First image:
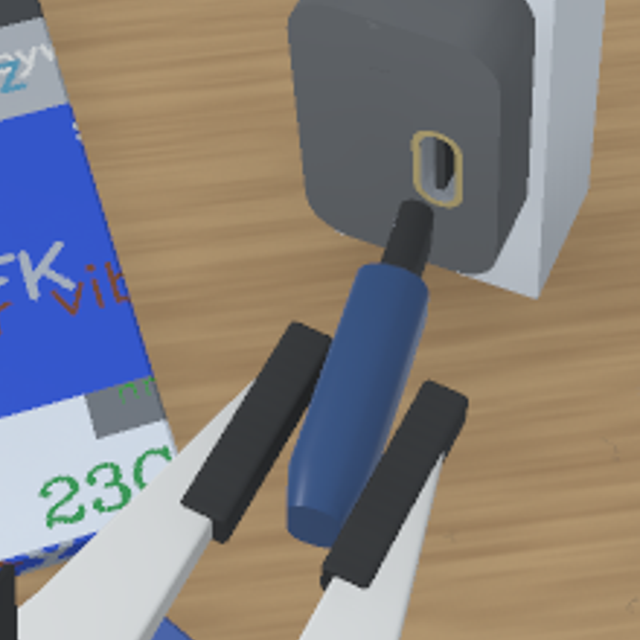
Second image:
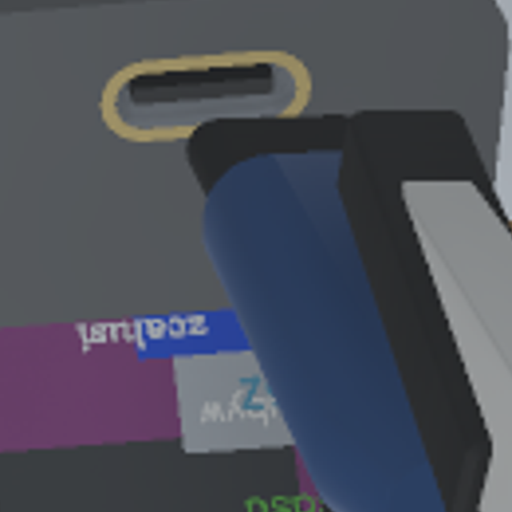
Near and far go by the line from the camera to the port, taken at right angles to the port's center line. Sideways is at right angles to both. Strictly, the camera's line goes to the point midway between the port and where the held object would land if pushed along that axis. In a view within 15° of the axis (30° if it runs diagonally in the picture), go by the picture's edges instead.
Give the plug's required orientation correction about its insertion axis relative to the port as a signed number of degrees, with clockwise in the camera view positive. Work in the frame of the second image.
-5°

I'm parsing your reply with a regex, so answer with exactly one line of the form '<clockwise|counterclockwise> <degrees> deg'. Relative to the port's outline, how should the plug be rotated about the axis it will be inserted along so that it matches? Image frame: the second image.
counterclockwise 5 deg

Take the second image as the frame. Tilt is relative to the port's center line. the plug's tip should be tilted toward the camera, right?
yes

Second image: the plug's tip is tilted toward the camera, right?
no

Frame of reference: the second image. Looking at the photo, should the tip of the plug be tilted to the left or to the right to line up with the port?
To the right.

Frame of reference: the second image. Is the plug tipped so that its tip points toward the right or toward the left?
Its tip points toward the left.

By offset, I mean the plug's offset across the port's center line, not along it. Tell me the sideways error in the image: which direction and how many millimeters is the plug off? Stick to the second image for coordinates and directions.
Right, 3.9 mm

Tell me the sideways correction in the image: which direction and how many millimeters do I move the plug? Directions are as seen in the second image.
Left, 3.9 mm

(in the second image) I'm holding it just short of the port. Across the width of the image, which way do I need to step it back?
To the left.
